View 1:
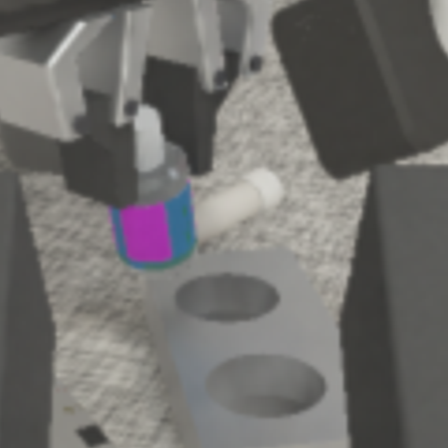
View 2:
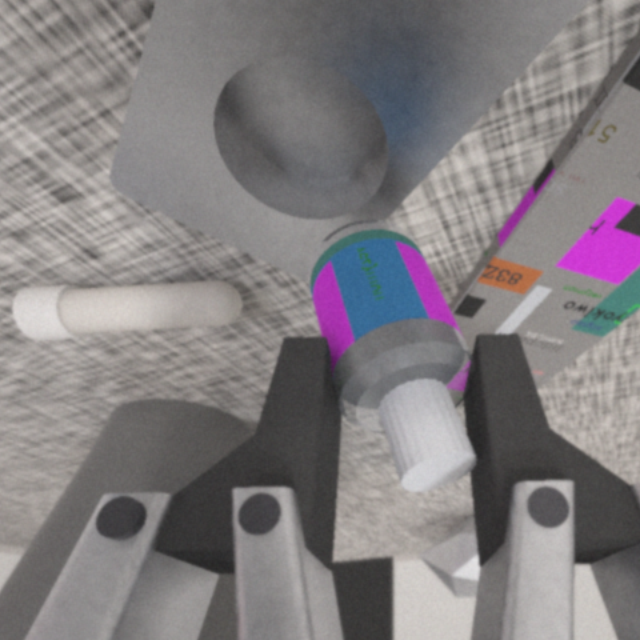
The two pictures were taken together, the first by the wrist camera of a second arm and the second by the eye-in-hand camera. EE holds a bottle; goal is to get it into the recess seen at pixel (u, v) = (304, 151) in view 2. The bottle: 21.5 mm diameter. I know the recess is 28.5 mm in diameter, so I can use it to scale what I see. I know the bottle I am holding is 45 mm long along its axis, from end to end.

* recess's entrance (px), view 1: (226, 296)
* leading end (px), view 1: (158, 257)
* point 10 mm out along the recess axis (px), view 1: (227, 263)
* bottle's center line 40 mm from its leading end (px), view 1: (139, 134)
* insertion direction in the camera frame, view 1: [0.00, 0.89, 0.46]
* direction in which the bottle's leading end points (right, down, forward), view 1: [0.08, 0.72, 0.69]
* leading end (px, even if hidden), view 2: (363, 264)
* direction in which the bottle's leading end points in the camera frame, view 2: [-0.29, -0.78, 0.56]
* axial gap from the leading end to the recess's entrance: 10 mm
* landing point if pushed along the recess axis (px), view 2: (364, 227)
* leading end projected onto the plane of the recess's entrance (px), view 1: (159, 290)

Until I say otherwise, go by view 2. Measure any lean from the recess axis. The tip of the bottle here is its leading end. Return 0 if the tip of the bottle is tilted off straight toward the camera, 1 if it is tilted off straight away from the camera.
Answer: 1

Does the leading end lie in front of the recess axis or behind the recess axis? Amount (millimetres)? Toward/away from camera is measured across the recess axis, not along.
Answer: behind, 14 mm

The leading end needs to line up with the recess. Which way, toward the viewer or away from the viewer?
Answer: toward

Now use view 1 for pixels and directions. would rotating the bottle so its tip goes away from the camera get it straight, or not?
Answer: no

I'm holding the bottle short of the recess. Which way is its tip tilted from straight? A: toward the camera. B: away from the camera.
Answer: B
